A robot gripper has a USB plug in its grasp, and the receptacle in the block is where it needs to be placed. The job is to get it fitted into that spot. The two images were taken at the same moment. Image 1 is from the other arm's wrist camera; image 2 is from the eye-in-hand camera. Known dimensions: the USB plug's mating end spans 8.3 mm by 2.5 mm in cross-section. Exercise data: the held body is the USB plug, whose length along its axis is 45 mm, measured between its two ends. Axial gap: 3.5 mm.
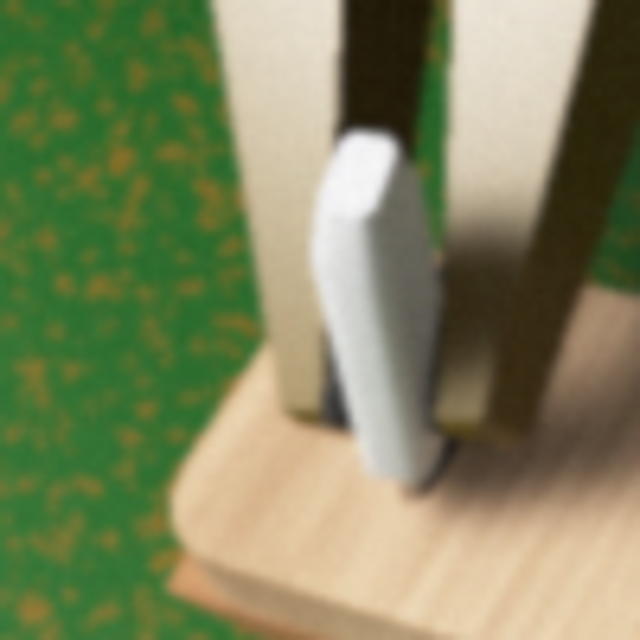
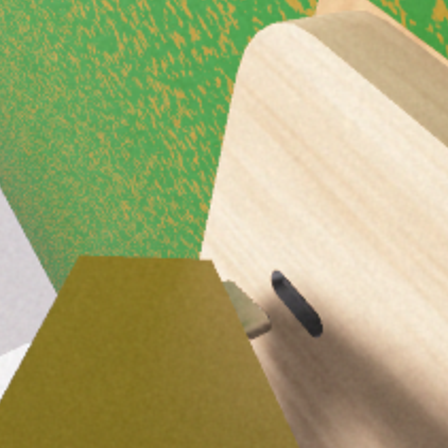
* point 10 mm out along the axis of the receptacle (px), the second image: (213, 331)

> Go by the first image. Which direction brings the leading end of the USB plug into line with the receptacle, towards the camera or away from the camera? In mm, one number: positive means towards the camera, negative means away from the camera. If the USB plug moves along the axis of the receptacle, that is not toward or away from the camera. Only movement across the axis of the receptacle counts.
-2.8
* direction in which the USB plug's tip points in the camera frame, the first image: [0.21, 0.46, 0.86]

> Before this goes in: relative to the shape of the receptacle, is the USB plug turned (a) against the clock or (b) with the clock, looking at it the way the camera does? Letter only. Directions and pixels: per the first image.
a

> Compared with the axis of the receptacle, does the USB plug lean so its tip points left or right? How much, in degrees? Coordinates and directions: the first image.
left, 7°

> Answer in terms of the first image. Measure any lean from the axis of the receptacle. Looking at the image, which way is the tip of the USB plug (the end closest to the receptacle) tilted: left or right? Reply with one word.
left
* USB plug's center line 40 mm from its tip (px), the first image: (365, 210)
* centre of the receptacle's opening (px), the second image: (295, 303)
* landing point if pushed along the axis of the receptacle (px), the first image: (430, 490)

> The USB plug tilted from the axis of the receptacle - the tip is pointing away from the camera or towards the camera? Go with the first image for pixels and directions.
away

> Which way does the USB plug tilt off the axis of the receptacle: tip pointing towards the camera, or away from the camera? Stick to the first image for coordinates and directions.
away
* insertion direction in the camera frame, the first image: [0.37, 0.52, 0.77]
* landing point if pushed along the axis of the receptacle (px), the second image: (278, 294)
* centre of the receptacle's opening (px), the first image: (432, 465)
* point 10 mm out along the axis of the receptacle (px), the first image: (403, 404)
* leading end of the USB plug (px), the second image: (250, 303)
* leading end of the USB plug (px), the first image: (420, 469)
